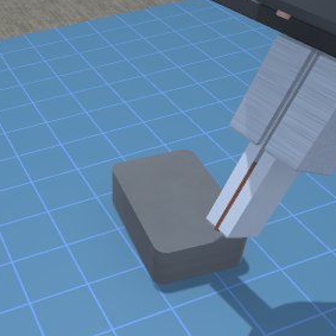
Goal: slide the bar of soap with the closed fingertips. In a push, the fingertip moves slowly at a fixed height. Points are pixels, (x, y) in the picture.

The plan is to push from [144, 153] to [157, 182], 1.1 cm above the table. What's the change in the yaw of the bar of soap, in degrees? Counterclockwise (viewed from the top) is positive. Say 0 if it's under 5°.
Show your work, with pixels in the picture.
In the picture, it goes mostly down.
The center of mass is at [174, 212].
The push's line passes through the center of mass.
Pushing down, through the center of mass, slides it with almost no turn.
Answer: 0
